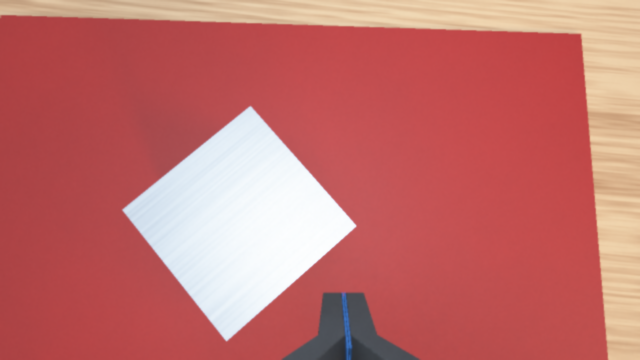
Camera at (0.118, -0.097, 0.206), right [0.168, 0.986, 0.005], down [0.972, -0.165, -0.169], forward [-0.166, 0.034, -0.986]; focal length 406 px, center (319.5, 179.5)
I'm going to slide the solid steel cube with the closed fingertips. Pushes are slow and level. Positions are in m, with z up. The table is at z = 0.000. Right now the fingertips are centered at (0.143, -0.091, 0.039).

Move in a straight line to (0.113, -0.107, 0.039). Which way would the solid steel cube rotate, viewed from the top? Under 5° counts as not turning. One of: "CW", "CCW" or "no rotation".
CCW
